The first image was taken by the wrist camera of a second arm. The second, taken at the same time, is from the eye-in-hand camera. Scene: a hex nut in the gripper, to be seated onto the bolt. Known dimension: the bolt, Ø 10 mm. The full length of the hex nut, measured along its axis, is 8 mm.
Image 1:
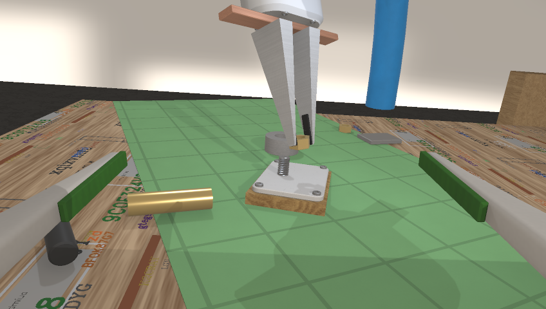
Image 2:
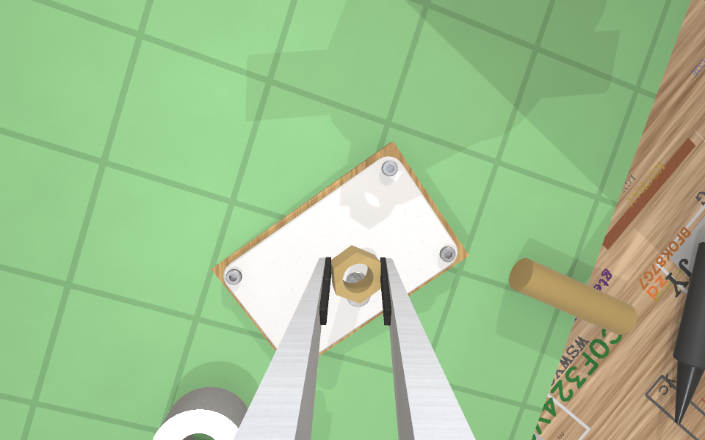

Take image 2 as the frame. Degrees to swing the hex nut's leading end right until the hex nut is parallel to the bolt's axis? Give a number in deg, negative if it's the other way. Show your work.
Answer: Leading end at [353, 269]
10 mm back along its center line: [359, 280]
If it were straight, that would be at [354, 278]
The difference has a component of 4.7 px right
At about 3.03 px/mm, that's 4.7 / 3.03 = 1.6 mm
Its rear end leans asin(1.6 / 10) = 9° that way, so its leading end points left
Answer: 9

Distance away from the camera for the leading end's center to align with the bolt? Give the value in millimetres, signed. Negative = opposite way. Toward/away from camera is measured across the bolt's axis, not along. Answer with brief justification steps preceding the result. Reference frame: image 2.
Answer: Image 2: leading end at [353, 269], bolt at [358, 295]
Image 1: leading end at [299, 147], bolt at [284, 156]
Let g be the gap along the axis, d the offset away from image 2's camera, and s the offset to the right in image 2
s ≈ -0.7 mm
In image 2 it looks -9.2 mm out along the axis: 0.35 g + 0.94 d + 0.01 s = -9.2
In image 1 it looks 9.2 mm out along the axis: 0.97 g + 0.14 d - 0.19 s = 9.2
Solving: g = 11.4 mm, d = -14.0 mm
Answer: 14.0

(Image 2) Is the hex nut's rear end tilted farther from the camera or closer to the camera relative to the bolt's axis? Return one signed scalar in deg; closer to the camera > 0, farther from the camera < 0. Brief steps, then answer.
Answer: Leading end at [353, 269]
10 mm back along its center line: [359, 280]
If it were straight, that would be at [354, 278]
The difference has a component of 2.9 px farther from the camera
At about 2.92 px/mm, that's 2.9 / 2.92 = 1.0 mm
Its rear end leans asin(1.0 / 10) = 6° that way, so its leading end points closer to the camera
Answer: -6

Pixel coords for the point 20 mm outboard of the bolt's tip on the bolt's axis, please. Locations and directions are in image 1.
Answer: [286, 133]

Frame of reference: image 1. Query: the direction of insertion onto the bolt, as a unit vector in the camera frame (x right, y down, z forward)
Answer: [-0.09, 0.97, 0.23]

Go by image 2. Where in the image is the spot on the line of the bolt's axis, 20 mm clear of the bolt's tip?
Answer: [361, 316]

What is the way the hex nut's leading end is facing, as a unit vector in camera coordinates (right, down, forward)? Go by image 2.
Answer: [-0.19, -0.21, 0.96]

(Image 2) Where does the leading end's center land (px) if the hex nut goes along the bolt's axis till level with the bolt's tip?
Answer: [352, 261]

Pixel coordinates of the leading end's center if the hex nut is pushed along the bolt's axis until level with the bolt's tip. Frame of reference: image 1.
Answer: [298, 160]
